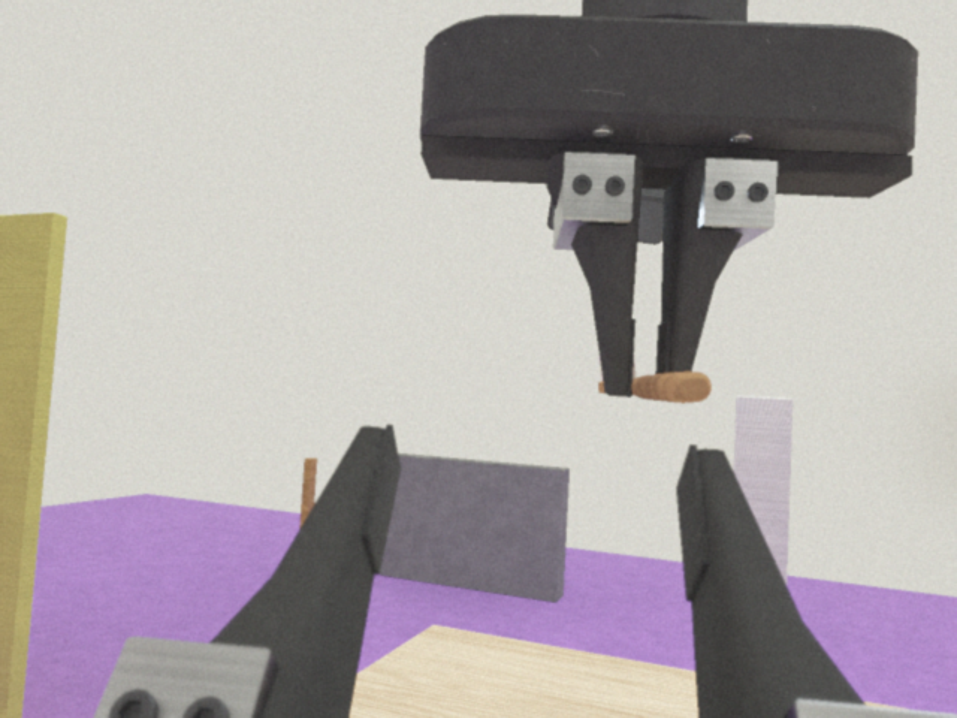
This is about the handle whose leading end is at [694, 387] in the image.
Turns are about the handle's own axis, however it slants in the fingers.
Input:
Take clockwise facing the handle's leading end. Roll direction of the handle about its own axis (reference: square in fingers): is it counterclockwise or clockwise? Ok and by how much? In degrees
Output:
8° counterclockwise

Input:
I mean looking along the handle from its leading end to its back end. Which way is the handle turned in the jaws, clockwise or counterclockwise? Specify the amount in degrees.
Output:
8° counterclockwise

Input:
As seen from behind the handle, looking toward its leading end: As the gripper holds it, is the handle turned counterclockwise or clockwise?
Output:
Clockwise

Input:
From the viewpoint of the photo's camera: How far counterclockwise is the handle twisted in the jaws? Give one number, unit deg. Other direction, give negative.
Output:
8
